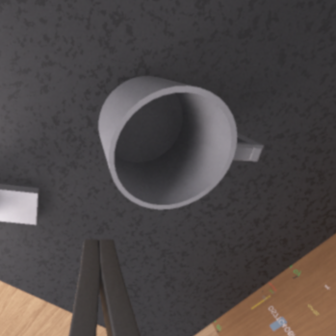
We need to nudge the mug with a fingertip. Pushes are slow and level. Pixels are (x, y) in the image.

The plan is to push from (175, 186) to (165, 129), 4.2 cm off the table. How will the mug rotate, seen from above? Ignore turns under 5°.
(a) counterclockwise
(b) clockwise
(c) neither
a
